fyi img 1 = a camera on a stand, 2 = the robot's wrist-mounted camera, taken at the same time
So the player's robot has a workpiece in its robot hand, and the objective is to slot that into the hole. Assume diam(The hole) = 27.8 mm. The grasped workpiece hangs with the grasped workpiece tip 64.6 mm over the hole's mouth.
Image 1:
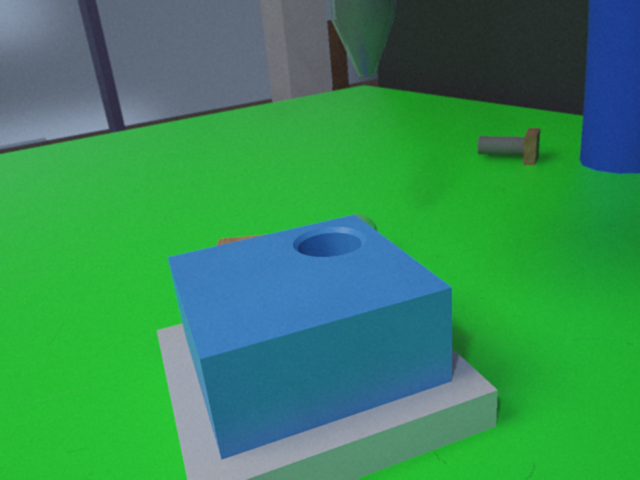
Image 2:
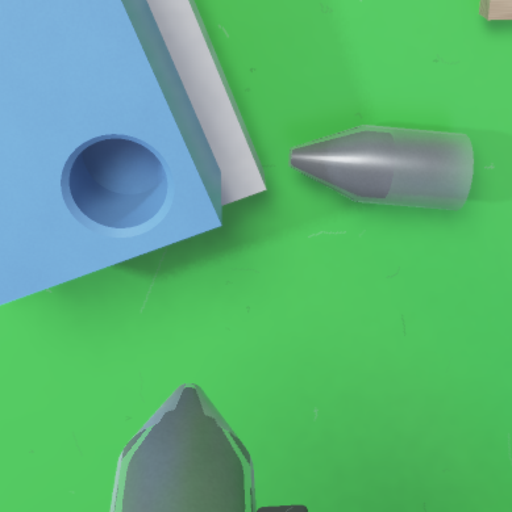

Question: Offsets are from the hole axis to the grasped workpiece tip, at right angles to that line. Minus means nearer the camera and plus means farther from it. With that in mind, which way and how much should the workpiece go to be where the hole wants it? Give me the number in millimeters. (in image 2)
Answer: -17.4 mm
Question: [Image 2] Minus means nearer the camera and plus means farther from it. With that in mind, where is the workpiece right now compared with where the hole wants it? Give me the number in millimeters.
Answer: +17.4 mm
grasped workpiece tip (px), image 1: (366, 76)
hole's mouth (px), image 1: (329, 241)
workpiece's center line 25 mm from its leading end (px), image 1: (363, 12)
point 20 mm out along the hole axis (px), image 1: (325, 197)
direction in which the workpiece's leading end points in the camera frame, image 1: [0.09, 0.91, 0.40]
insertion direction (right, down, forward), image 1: [0.09, 0.91, 0.40]
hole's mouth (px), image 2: (117, 187)
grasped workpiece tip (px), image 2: (189, 395)
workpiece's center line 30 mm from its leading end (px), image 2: (184, 498)
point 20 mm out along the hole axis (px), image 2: (108, 218)
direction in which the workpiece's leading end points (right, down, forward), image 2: [-0.02, -0.42, 0.91]
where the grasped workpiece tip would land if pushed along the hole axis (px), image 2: (196, 254)
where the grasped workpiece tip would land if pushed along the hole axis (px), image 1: (375, 218)
